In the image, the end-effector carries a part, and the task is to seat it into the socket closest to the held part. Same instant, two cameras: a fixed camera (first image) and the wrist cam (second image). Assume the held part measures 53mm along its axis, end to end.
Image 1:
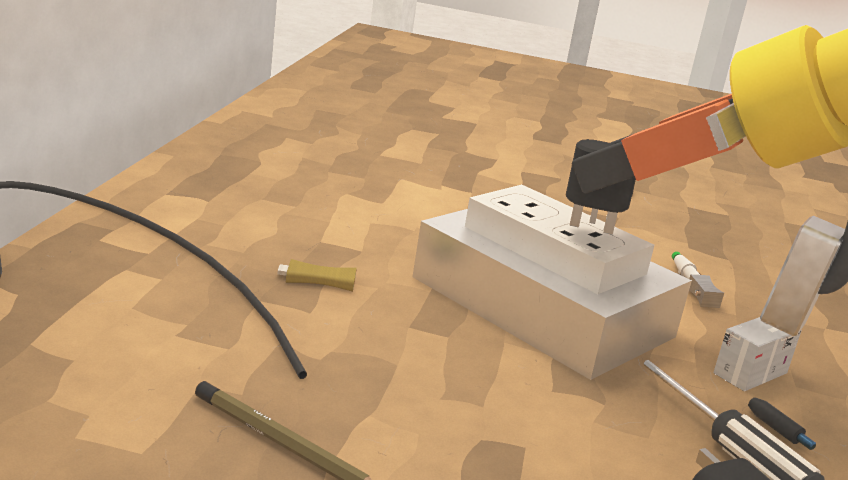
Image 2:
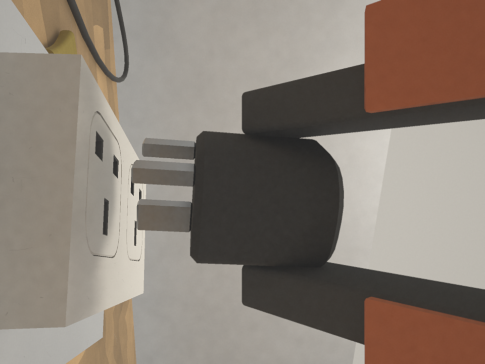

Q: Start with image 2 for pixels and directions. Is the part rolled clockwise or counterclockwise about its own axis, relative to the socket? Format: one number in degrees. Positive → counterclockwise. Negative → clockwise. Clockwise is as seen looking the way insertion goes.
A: 32
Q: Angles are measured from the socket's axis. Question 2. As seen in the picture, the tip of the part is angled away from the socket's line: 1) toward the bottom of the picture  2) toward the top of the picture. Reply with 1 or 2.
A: 2
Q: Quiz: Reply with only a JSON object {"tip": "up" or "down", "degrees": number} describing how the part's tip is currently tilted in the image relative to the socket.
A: {"tip": "up", "degrees": 4}
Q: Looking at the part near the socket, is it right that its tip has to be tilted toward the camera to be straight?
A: No
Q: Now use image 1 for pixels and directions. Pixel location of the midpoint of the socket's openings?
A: [588, 236]
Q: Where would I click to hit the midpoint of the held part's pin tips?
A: [591, 225]
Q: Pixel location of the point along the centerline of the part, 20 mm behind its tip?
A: [598, 196]
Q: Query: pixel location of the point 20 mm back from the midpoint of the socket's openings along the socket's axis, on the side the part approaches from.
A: [594, 208]
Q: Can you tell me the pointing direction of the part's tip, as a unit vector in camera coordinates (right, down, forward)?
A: [-0.15, 0.93, 0.34]
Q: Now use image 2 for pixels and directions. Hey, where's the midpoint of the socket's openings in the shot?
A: [107, 190]
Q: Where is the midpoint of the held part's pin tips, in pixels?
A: [137, 190]
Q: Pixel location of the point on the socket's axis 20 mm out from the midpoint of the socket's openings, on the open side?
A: [179, 190]
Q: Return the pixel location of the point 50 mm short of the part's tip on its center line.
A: [309, 199]
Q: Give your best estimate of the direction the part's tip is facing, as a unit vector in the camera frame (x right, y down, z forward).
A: [-0.99, -0.06, -0.13]
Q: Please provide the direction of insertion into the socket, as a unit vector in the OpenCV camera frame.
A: [-0.99, 0.00, -0.10]
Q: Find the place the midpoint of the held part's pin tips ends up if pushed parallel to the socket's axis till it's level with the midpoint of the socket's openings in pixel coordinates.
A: [106, 190]
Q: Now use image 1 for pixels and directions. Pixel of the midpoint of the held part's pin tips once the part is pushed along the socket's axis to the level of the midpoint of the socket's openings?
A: [589, 236]
